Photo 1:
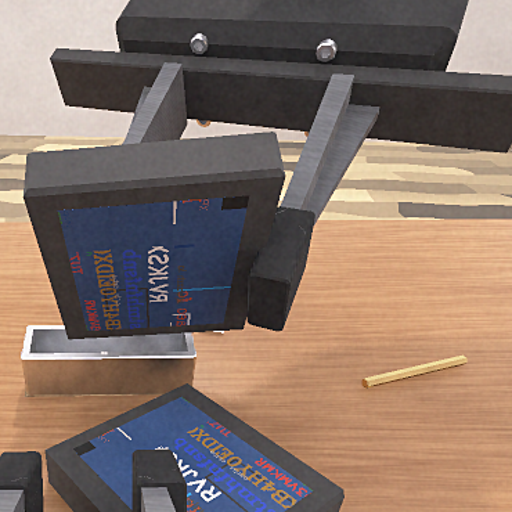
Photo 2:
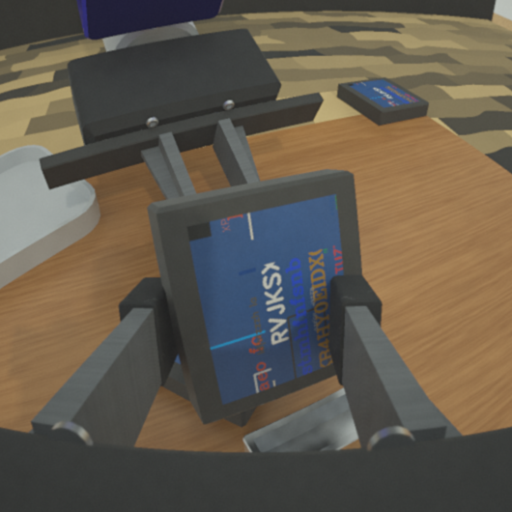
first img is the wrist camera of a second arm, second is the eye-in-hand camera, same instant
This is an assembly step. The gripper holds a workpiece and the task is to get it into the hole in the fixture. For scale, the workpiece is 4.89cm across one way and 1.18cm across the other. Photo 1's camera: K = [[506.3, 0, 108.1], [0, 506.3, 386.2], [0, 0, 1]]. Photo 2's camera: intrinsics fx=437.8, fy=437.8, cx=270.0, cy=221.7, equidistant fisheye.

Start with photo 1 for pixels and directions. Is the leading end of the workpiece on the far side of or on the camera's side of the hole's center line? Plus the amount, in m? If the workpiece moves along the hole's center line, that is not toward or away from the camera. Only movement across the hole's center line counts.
camera's side, 0.0092 m
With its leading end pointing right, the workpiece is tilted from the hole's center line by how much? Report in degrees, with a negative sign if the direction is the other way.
4
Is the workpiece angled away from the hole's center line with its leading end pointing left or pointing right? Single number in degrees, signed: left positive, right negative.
-4
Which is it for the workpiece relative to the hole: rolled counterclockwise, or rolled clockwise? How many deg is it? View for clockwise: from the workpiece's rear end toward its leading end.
clockwise, 1°
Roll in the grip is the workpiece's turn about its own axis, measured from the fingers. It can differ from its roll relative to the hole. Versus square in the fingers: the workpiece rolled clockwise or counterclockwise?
counterclockwise
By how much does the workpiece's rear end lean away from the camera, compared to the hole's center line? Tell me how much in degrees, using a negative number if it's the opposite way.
-21
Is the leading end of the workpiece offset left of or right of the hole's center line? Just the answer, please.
right
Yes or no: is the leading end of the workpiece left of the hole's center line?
no
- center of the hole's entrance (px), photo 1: [108, 339]
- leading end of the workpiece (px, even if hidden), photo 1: [153, 318]
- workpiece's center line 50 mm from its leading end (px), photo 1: [150, 180]
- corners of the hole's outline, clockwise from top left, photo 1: [33, 329], [183, 327], [188, 351], [29, 353]
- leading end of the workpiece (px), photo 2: [282, 385]
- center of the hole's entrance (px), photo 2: [337, 418]
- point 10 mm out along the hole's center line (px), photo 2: [340, 400]
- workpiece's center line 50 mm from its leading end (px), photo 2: [256, 205]
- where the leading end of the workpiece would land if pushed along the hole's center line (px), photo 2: [282, 414]
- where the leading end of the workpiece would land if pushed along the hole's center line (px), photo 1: [151, 359]
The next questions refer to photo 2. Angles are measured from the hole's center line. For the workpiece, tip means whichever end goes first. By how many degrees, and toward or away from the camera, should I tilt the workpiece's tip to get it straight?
20 degrees, away from the camera.
